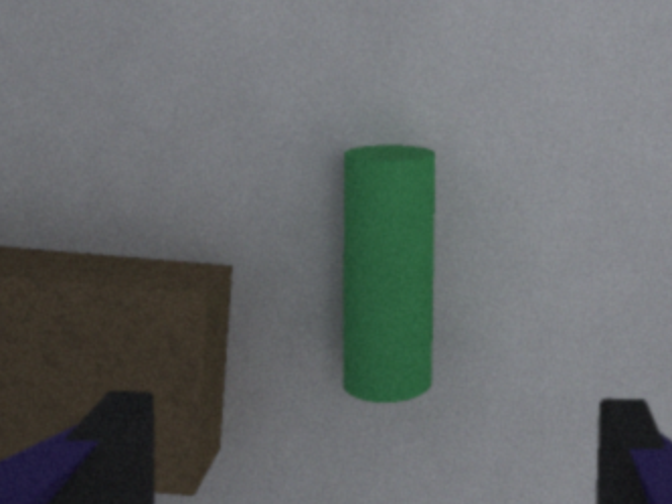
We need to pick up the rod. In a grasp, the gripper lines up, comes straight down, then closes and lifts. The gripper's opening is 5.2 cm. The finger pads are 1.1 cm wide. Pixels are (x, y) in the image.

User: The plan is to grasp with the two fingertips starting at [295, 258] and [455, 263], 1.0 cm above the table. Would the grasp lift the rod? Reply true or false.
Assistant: true
